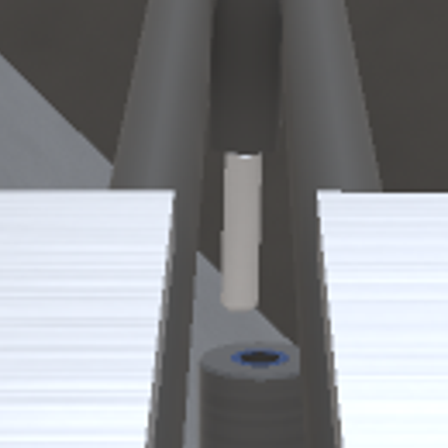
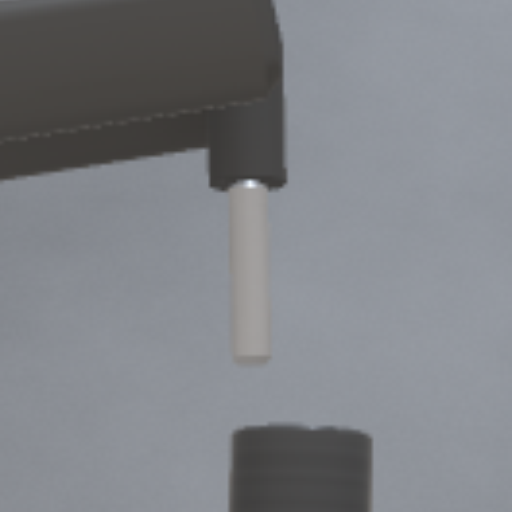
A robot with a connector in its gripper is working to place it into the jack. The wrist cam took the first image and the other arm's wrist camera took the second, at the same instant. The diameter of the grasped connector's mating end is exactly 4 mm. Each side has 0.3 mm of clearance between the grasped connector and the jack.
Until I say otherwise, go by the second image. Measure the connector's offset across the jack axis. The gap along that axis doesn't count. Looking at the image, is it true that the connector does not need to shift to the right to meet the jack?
No

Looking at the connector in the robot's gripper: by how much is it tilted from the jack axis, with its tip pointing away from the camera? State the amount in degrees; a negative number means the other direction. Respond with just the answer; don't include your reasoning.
2

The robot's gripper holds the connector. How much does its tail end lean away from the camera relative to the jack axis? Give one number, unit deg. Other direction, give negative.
-2

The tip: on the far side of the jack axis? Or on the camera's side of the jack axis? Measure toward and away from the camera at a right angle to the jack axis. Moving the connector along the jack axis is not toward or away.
Far side

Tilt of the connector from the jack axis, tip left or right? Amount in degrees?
Right, 3°

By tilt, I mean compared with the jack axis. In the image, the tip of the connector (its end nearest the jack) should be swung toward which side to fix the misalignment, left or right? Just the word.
left
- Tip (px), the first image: x=239, y=308
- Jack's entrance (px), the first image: x=259, y=358
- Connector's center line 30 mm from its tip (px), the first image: x=246, y=37
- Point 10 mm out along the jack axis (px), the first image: x=260, y=269
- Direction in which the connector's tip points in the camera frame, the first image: [-0.03, 1.00, 0.07]
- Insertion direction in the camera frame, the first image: [-0.01, 1.00, 0.01]
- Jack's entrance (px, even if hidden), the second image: x=302, y=433
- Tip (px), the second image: x=252, y=364
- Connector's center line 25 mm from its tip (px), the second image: x=245, y=114
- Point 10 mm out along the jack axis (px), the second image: x=305, y=331
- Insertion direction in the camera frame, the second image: [-0.03, 0.99, -0.10]
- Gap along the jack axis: 0.7 cm
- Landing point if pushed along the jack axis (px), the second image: x=249, y=433
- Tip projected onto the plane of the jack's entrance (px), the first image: x=238, y=371
